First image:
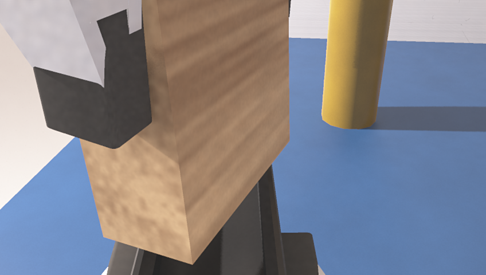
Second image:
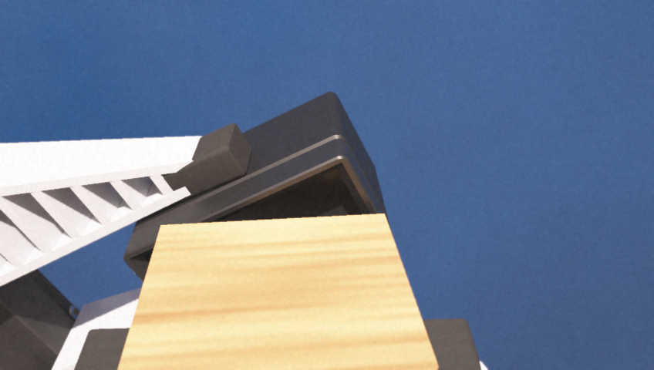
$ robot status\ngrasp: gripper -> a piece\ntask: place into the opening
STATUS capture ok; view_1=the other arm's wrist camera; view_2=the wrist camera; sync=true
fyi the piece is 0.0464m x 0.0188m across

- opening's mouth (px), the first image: (212, 211)
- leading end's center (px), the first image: (211, 182)
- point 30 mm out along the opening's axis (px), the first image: (207, 78)
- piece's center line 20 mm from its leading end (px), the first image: (202, 95)
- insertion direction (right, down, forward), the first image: [0.00, 0.87, 0.50]
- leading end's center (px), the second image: (276, 256)
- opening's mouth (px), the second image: (259, 252)
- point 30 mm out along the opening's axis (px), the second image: (253, 356)
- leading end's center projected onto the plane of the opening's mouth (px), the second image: (276, 244)
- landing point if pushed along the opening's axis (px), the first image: (211, 198)
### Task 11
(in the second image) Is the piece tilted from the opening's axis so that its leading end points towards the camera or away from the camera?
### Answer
away
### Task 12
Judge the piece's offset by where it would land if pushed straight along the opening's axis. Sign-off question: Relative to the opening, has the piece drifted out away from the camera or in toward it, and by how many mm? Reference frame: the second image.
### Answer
In toward the camera, 2.5 mm
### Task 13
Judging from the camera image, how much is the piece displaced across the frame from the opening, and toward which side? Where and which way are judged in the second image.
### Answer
3.6 mm toward the right
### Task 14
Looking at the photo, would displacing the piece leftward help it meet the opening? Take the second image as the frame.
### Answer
Yes
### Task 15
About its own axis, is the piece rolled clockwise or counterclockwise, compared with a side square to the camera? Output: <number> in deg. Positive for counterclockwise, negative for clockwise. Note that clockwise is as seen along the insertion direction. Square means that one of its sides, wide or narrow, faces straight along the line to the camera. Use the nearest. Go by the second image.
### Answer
1
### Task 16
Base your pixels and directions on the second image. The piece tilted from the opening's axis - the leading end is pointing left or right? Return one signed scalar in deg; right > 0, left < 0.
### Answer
-2
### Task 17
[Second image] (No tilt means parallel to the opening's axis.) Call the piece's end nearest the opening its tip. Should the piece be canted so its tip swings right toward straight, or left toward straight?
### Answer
Right
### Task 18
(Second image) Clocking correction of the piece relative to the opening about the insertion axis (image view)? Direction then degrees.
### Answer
CCW 26 deg
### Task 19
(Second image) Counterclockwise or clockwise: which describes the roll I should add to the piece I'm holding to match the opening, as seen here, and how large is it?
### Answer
Counterclockwise, 26°.
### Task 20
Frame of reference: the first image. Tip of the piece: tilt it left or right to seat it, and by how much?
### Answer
Left by 3°
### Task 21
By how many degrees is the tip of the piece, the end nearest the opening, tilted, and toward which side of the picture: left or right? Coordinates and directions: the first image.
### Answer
3° to the right
